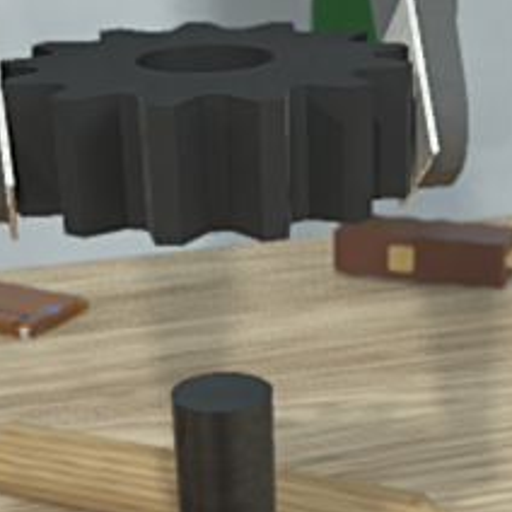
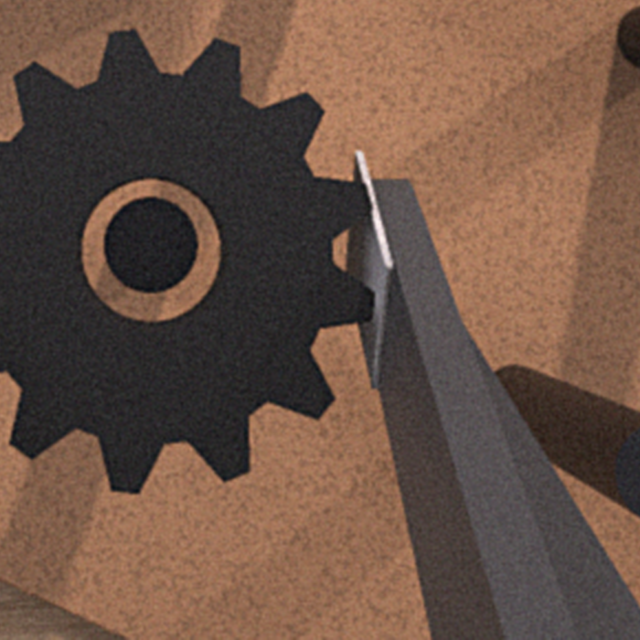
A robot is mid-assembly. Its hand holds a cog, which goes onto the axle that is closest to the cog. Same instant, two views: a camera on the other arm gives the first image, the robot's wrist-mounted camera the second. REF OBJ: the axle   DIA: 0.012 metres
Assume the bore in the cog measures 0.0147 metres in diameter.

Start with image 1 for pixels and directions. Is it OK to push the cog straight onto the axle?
Yes. It's lined up and straight, so push it straight on.
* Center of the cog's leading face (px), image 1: [211, 184]
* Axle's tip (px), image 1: [221, 391]
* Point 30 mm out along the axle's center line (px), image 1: [208, 131]
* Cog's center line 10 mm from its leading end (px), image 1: [206, 90]
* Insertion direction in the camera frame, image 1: [0.02, 0.87, 0.49]
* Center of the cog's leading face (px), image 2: [151, 249]
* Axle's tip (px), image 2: [150, 244]
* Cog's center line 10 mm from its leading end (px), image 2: [151, 252]
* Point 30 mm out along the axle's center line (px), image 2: [151, 251]
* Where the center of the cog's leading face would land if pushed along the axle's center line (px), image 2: [150, 244]
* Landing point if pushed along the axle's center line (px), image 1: [221, 391]
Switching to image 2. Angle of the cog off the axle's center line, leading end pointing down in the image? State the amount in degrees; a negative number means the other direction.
0
